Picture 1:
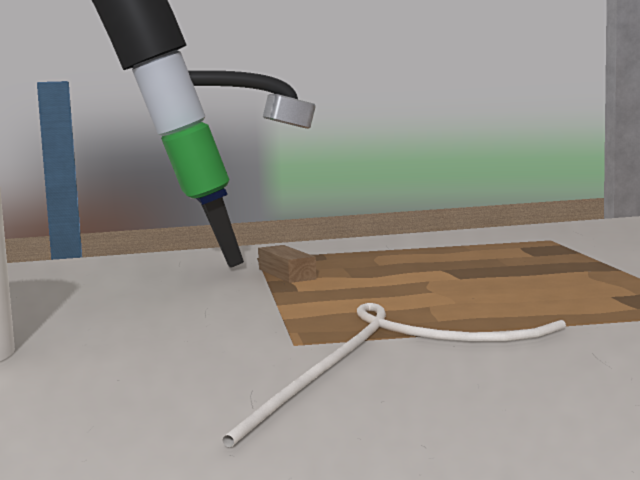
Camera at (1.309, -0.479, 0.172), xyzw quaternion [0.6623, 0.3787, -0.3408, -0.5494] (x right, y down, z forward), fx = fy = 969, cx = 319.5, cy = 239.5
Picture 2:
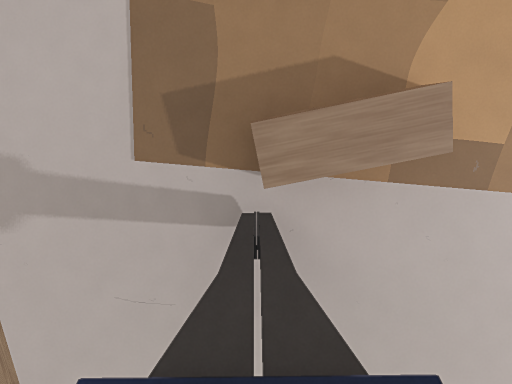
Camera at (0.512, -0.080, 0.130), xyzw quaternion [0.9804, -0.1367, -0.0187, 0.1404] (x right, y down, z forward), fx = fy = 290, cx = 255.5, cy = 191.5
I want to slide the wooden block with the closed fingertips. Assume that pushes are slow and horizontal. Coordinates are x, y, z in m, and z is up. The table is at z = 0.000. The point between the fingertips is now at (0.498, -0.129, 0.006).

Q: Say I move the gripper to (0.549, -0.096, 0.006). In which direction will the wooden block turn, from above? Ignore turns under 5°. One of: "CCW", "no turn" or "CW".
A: CW

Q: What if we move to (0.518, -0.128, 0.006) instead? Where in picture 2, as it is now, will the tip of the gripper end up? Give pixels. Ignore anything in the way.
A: (297, 208)
